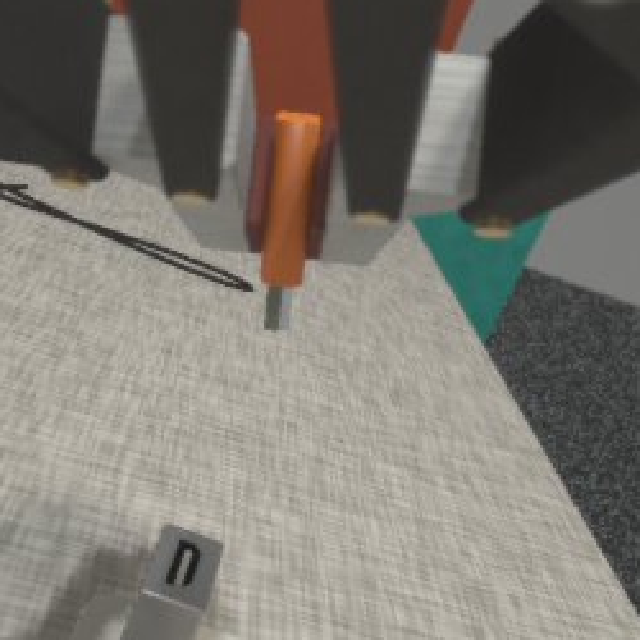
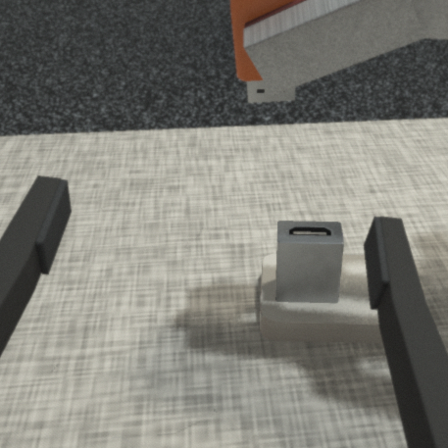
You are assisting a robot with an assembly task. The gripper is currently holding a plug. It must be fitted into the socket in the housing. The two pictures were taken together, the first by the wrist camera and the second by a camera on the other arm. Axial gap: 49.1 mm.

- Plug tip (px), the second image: [271, 97]
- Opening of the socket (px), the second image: [310, 231]
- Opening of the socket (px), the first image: [184, 564]
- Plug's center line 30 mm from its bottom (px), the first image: [294, 158]
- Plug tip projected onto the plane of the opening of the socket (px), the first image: [198, 524]

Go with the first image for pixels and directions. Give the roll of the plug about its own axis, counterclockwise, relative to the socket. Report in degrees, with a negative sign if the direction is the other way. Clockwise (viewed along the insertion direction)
+2
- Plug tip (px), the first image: [277, 320]

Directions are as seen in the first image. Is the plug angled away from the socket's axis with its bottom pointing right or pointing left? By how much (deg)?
Right, 14 degrees

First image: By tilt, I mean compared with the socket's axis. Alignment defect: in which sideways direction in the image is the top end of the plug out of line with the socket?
Left
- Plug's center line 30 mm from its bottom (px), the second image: [266, 6]
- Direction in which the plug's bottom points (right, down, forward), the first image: [-0.11, 0.93, 0.34]

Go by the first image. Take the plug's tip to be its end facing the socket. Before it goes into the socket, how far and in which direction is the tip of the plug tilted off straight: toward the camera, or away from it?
3° toward the camera

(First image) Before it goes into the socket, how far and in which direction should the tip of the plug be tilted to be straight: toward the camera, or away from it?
3° away from the camera
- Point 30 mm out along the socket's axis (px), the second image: [314, 154]
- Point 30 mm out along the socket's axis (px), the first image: [233, 438]

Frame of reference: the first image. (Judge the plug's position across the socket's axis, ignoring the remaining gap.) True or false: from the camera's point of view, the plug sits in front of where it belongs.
False

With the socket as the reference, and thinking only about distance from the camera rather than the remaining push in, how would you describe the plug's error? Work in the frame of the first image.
Further from the camera than the target
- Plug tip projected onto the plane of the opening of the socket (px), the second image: [269, 230]

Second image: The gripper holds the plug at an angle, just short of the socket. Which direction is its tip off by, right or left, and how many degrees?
Right, 3 degrees
